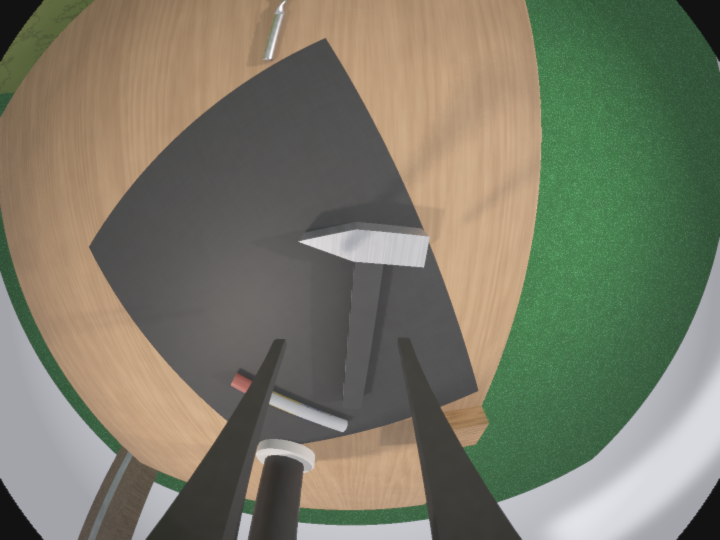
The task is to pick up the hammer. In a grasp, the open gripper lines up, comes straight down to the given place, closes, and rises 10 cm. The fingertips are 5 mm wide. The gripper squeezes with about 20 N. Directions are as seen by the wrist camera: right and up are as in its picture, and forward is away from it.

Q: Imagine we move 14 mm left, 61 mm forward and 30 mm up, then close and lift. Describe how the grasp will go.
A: A finger hits the hammer on the way in.

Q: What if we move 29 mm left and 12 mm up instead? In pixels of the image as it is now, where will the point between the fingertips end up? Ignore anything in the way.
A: (288, 319)

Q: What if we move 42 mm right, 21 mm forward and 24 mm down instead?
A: (408, 368)

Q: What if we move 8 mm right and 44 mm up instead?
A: (356, 260)

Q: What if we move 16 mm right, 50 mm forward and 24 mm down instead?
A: (368, 354)

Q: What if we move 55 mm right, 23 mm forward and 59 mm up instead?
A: (430, 238)

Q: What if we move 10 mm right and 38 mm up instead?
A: (359, 271)

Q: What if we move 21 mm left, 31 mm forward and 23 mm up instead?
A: (312, 293)

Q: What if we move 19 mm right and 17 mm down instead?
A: (377, 371)
